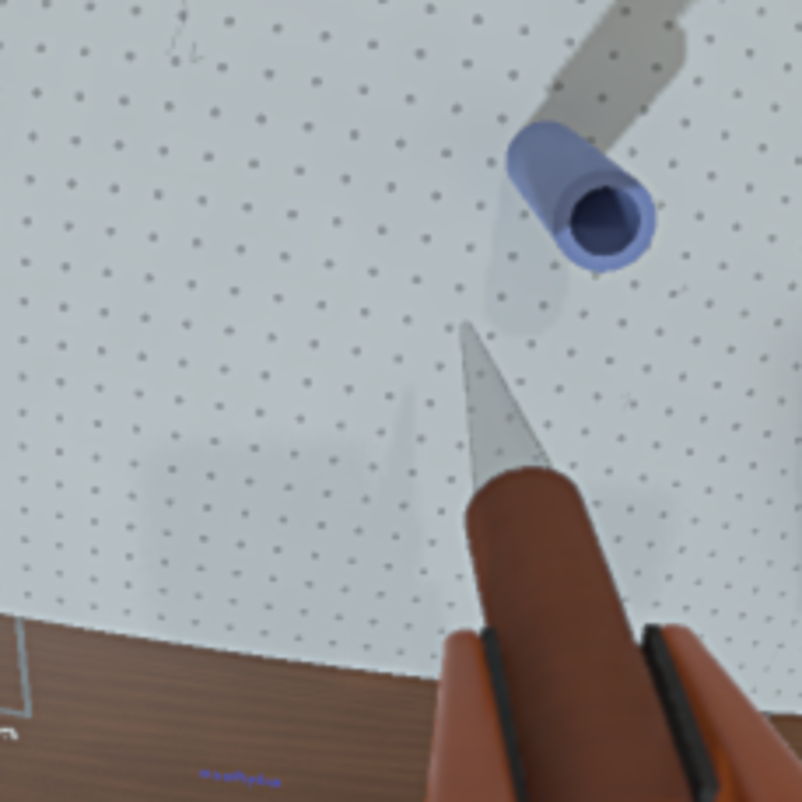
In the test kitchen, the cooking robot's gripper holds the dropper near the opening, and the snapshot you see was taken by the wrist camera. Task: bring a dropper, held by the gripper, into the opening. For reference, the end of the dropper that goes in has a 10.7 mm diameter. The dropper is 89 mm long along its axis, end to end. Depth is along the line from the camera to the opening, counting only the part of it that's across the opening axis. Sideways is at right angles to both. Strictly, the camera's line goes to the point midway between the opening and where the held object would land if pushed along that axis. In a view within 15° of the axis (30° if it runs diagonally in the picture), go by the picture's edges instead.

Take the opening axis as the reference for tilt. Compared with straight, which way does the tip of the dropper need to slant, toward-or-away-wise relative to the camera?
Away from the camera
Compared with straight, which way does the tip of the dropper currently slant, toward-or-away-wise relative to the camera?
Toward the camera
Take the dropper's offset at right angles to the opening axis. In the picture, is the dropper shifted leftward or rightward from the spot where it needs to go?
It's shifted leftward.
